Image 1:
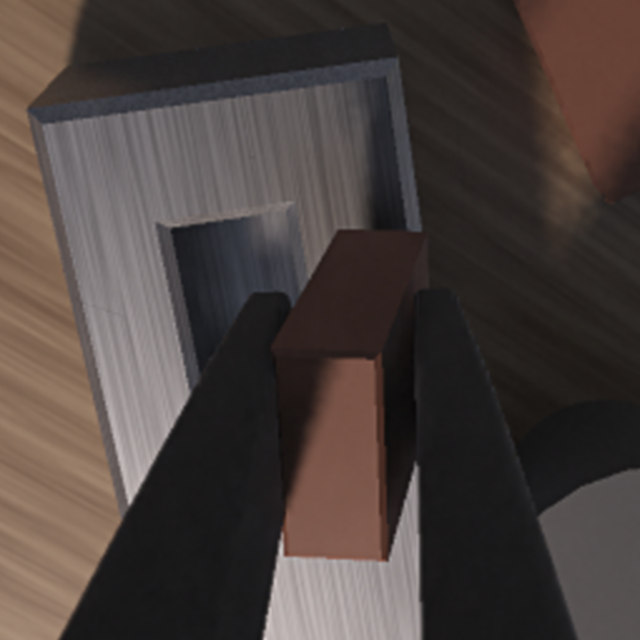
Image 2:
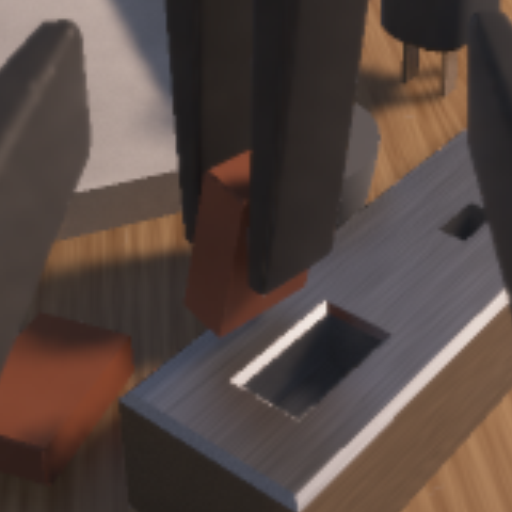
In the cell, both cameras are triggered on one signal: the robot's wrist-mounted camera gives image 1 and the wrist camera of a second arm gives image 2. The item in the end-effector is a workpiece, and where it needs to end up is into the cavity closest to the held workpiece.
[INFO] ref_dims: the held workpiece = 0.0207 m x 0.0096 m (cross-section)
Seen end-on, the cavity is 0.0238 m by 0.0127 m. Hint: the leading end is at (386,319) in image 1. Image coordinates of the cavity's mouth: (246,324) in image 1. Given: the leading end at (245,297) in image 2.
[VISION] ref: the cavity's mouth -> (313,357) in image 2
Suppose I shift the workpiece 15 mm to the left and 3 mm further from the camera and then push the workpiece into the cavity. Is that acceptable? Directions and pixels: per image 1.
Not yet. Tilt the workpiece's rear end 12° to the right and 3° nearer to the camera, pivoting on its leading end. Twist it 7° anticlockwise, as seen from its rear end. Then make that move, and guide it straight in.
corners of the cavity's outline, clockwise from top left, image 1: (168,231), (285,214), (319,412), (208,429)
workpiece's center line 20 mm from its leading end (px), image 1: (354,399)
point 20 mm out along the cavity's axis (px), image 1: (237,394)
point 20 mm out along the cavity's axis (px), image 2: (312,266)
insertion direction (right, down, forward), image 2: [-0.02, 0.88, 0.47]
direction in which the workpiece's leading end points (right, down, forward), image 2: [-0.19, 0.81, 0.56]
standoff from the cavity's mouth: 6 mm
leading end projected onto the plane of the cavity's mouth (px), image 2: (246,321)
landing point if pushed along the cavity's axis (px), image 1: (383,302)
